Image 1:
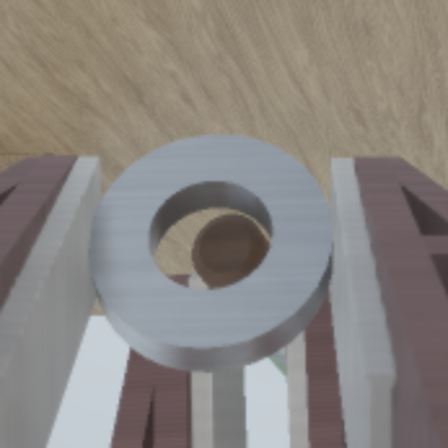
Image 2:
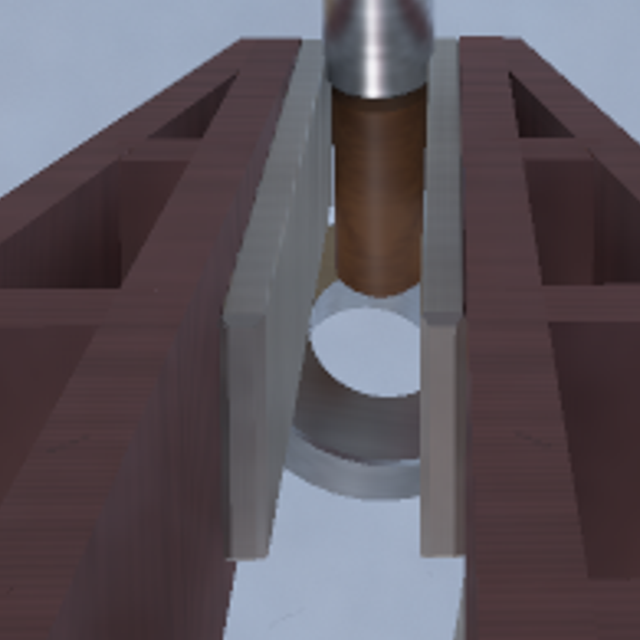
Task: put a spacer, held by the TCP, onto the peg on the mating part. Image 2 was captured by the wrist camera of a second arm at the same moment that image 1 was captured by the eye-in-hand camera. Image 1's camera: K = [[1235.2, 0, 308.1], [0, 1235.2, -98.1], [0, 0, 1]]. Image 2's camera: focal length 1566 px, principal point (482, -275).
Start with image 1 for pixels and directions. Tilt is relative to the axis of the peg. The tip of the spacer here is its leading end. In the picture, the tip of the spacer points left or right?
left

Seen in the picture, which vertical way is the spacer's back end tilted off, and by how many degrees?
Up, 13°

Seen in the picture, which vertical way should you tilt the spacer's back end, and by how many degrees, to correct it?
Down, 13°

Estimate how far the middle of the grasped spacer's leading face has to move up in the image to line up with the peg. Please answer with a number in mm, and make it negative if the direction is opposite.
2.5

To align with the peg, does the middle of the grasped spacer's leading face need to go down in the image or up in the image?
up
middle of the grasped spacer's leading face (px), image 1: (214, 260)
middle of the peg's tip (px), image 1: (224, 246)
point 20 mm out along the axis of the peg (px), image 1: (159, 166)
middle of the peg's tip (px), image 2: (382, 276)
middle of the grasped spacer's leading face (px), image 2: (381, 331)
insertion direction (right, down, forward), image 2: [0.01, -0.95, -0.32]
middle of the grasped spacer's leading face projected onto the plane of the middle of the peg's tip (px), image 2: (381, 297)
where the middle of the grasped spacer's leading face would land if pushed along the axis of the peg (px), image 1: (224, 271)
